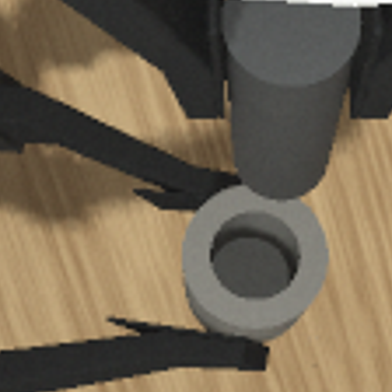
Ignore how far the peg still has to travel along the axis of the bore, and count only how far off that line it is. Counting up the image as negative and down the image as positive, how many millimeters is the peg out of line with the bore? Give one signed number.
-15 mm

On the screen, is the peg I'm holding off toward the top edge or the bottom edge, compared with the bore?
top

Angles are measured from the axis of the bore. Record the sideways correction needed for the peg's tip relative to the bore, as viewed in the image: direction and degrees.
Left, 3°

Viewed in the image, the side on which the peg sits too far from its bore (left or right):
Right
